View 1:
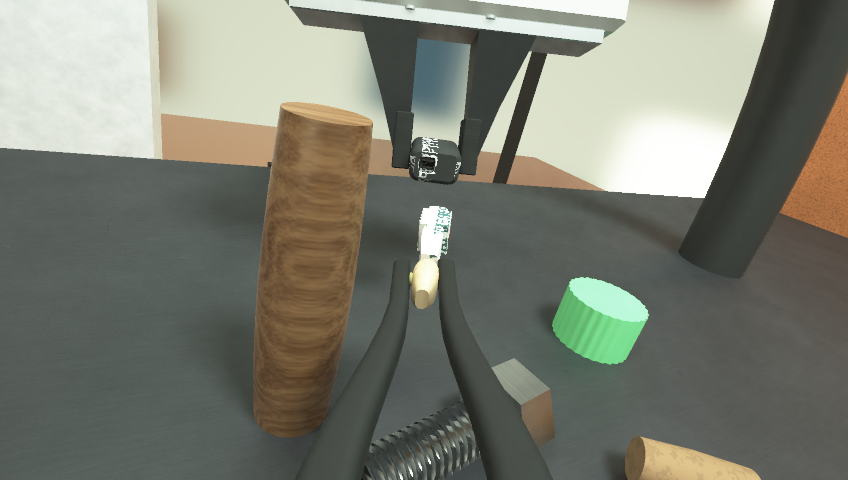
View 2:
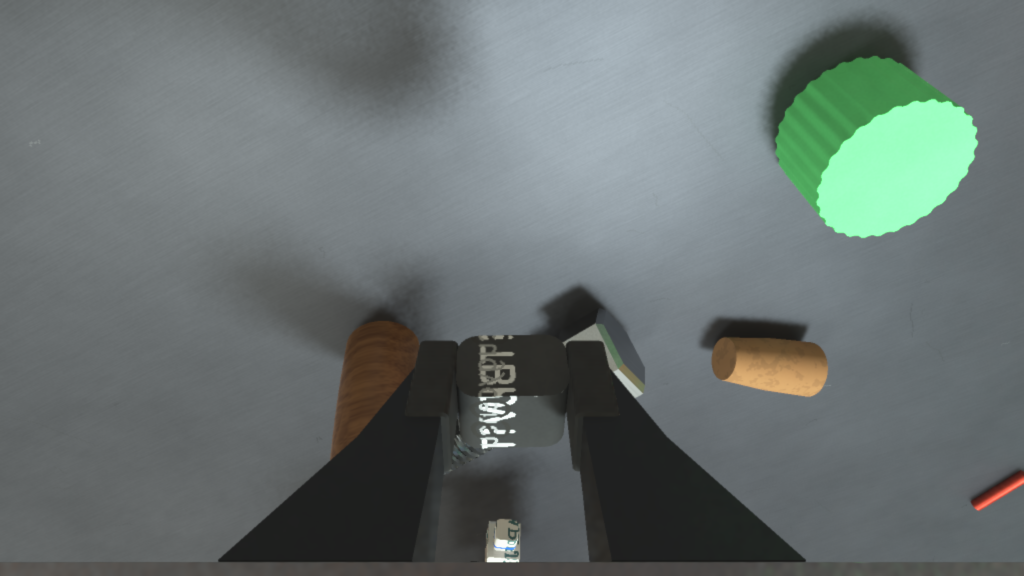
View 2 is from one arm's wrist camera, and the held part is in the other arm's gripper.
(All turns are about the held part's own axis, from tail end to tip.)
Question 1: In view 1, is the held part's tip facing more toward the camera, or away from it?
Away

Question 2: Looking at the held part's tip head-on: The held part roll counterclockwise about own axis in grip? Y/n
Yes
